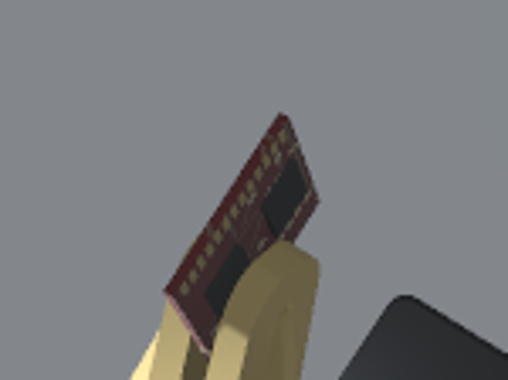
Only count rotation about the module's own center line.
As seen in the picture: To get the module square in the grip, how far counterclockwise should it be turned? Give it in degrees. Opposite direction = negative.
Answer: -4.4

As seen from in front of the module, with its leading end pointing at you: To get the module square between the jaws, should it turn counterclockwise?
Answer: No

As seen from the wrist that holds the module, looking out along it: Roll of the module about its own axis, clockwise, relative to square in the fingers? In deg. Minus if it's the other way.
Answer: 4.4
